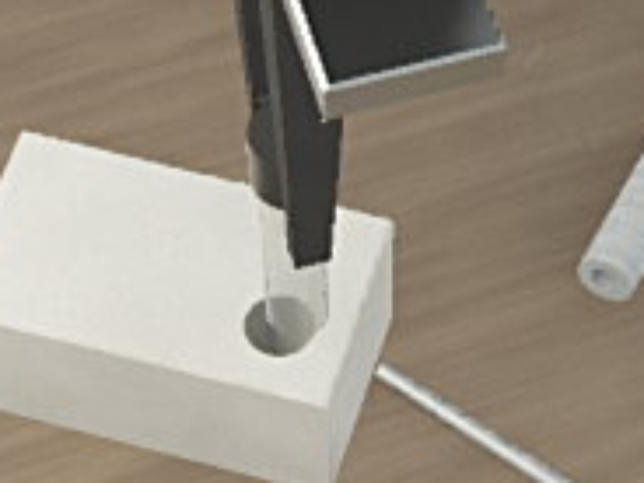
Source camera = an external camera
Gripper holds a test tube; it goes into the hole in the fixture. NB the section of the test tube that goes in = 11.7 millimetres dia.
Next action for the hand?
Move the test tube 3.6 mm to the left and 2.2 mm toward the viewer. Then guide it straight in.
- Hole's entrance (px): (279, 325)
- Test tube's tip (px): (298, 314)
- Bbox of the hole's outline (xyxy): [243, 295, 315, 356]
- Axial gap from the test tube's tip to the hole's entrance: 0.1 mm
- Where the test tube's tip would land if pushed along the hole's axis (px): (298, 314)
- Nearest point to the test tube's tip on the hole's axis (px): (279, 325)
